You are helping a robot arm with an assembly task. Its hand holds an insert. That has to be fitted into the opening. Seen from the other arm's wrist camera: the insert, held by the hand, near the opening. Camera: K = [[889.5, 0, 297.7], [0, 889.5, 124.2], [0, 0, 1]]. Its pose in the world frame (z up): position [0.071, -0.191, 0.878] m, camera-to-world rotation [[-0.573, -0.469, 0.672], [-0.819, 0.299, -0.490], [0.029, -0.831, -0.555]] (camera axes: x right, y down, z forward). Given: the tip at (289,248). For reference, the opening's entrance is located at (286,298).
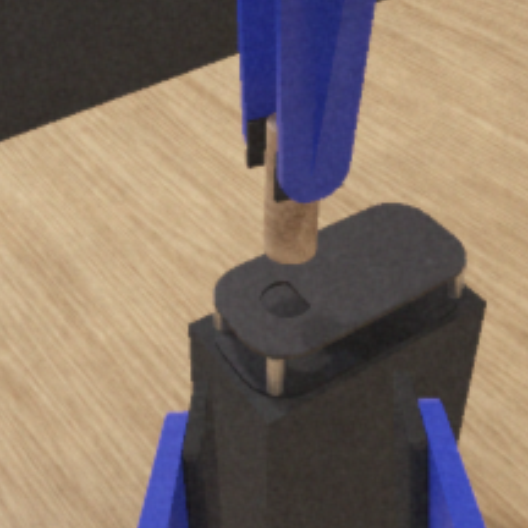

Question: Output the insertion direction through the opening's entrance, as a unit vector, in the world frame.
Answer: [0.00, 0.00, -1.00]

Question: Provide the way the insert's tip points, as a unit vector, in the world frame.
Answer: [-0.04, 0.05, -1.00]

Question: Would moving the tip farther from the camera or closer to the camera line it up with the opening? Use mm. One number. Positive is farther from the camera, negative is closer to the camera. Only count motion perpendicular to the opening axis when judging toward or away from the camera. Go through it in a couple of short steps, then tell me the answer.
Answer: Tip at (289,248), opening at (286,298)
Gap along the axis ≈ 23.6 mm
Pushed straight in, it lands at (287,310)
Its miss has a component of 11.6 px closer to the camera
Scale that way ≈ 2.5 px/mm
Offset = 11.6 / 2.5 = 4.6 mm
Answer: 4.6

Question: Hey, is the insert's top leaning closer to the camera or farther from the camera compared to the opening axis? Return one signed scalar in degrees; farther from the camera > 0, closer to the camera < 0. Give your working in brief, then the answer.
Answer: Tip at (289,248)
10 mm back along its center line: (291,218)
If it were straight, that would be at (290,220)
The difference has a component of 1.6 px farther from the camera
At about 2.41 px/mm, that's 1.6 / 2.41 = 0.7 mm
Its top leans asin(0.7 / 10) = 4° that way, so its tip points closer to the camera
Answer: 4

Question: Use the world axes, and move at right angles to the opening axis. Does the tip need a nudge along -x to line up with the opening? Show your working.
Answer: Move right ≈ -0.4 mm, along [-0.58, -0.81, 0.00]
Move farther from the camera ≈ 4.6 mm, along [0.81, -0.58, 0.00]
x: -0.4 × -0.58 + 4.6 × 0.81 = 4.0 mm
Answer: No

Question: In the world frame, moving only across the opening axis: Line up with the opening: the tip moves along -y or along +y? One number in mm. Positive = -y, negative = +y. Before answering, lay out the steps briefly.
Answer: Move right ≈ -0.4 mm, along [-0.58, -0.81, 0.00]
Move farther from the camera ≈ 4.6 mm, along [0.81, -0.58, 0.00]
y: -0.4 × -0.81 + 4.6 × -0.58 = -2.3 mm
Answer: 2.3

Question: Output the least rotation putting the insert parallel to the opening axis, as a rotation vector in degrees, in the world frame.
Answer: [-3, -2, 0]

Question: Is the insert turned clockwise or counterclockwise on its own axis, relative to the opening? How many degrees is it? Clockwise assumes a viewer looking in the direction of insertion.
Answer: 5 degrees counterclockwise

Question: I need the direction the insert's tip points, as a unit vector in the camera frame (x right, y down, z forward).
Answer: [-0.05, 0.87, 0.50]

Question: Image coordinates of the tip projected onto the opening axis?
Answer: (288,237)
